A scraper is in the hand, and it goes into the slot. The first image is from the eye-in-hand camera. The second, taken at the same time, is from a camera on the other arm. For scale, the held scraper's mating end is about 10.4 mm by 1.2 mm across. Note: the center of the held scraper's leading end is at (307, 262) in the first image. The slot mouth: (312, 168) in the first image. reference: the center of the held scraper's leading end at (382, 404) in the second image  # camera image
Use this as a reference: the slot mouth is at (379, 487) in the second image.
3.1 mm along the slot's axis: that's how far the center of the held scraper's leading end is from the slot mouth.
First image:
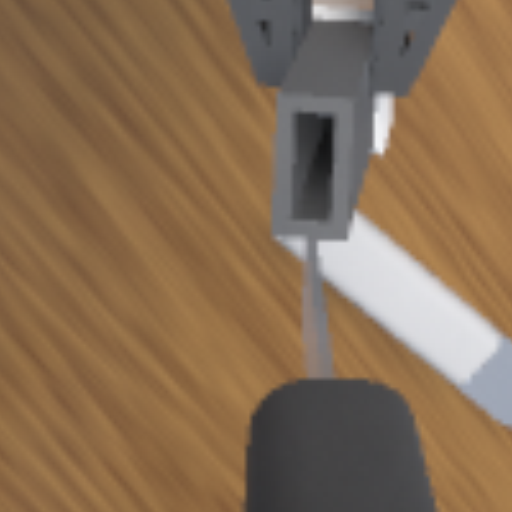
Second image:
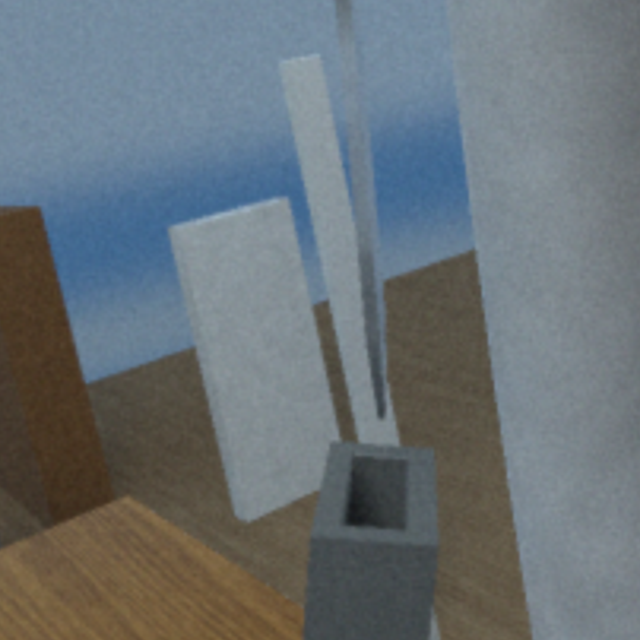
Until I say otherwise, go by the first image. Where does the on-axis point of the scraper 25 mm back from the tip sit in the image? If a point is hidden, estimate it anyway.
(315, 335)
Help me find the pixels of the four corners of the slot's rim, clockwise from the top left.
(295, 112), (334, 115), (328, 223), (290, 220)
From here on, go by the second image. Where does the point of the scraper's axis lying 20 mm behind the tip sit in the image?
(364, 195)
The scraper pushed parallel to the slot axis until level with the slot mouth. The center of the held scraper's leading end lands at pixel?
(380, 437)
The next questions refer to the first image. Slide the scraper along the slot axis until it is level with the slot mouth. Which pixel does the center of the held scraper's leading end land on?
(310, 253)
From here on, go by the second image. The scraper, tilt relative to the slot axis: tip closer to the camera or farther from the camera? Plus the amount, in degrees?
5° farther
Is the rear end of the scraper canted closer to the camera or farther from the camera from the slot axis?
Closer
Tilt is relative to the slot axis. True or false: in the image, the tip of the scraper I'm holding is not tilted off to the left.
True
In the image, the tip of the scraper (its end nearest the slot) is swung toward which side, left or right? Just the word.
right
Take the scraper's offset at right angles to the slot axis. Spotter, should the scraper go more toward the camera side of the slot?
Yes
